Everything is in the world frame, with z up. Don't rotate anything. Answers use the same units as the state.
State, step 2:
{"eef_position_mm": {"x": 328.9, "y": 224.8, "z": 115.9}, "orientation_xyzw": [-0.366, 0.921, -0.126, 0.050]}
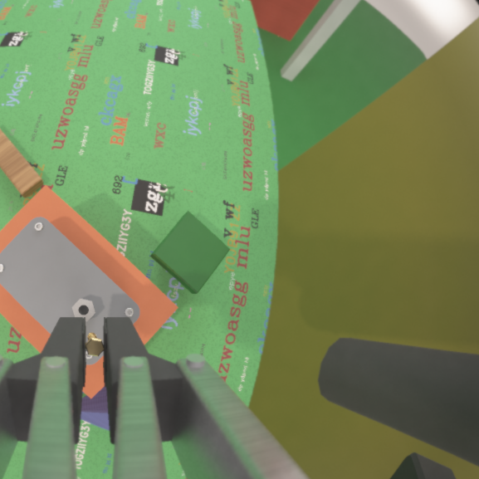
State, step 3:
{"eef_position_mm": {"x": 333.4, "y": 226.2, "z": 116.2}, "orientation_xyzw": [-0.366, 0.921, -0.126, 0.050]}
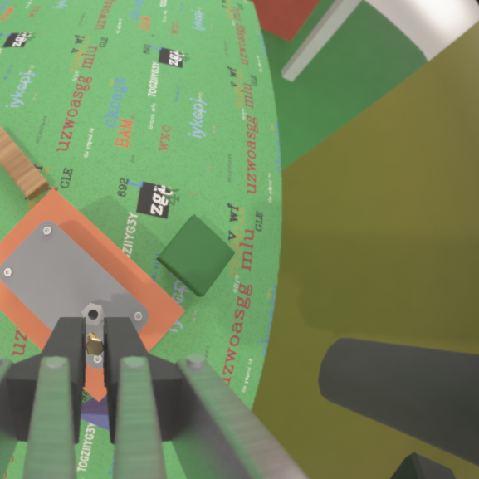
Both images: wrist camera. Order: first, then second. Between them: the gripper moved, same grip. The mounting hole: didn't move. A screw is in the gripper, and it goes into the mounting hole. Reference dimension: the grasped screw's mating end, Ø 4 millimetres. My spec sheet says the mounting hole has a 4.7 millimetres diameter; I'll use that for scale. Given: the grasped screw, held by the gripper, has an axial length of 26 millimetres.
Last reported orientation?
[-0.366, 0.921, -0.126, 0.050]
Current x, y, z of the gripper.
{"x": 333.4, "y": 226.2, "z": 116.2}
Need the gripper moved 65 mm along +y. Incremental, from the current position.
{"x": 0.0, "y": 65.0, "z": 0.0}
